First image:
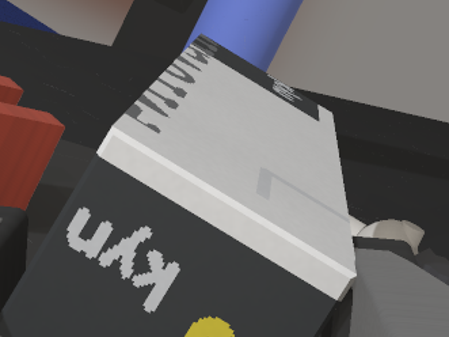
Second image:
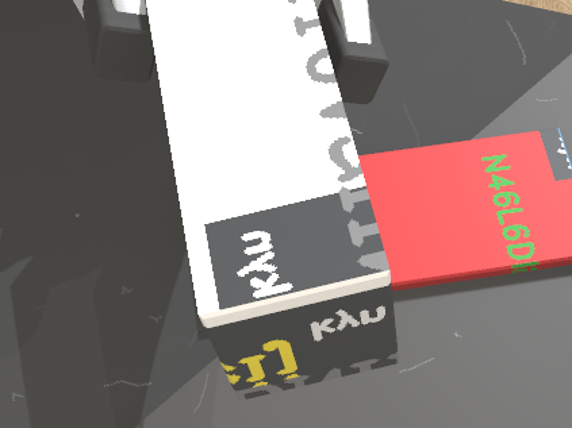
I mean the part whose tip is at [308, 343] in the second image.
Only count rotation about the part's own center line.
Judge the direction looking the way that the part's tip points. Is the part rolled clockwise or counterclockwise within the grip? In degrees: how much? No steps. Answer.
26° clockwise

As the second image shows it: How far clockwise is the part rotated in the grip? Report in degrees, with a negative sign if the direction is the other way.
-26

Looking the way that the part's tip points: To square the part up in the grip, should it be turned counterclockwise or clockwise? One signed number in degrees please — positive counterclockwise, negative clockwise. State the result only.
26

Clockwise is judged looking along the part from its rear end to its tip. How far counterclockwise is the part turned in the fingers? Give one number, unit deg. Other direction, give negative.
-26
